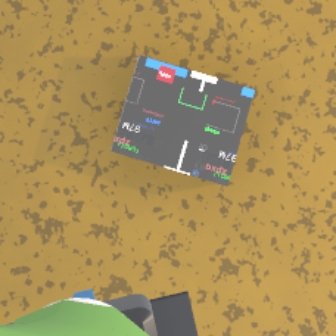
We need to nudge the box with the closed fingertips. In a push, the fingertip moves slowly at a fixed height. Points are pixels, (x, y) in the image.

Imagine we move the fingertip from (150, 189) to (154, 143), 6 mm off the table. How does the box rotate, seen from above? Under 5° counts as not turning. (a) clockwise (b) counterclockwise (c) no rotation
a
